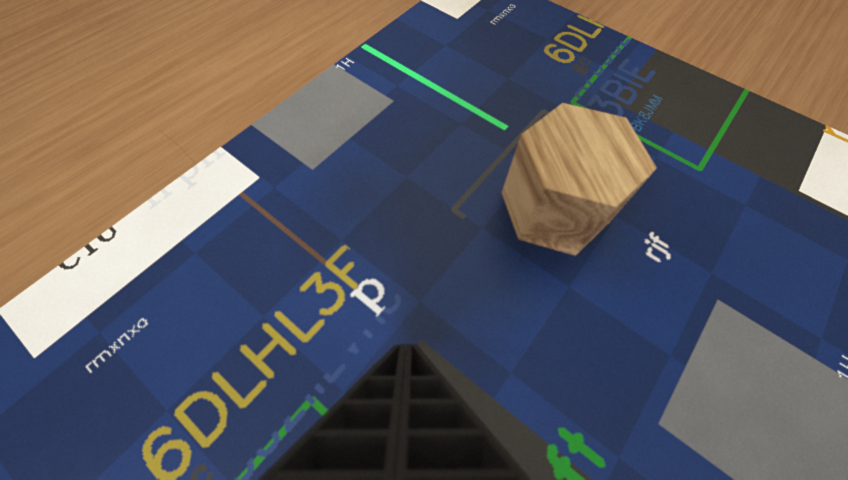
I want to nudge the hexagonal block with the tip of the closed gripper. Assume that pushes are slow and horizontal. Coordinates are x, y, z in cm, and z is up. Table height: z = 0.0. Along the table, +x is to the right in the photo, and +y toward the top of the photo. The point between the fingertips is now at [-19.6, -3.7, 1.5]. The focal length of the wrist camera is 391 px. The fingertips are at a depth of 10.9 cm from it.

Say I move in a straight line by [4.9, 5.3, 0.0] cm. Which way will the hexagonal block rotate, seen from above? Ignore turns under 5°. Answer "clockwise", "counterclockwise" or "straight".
straight

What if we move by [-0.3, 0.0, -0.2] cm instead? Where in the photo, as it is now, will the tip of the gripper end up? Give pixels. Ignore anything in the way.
[396, 371]
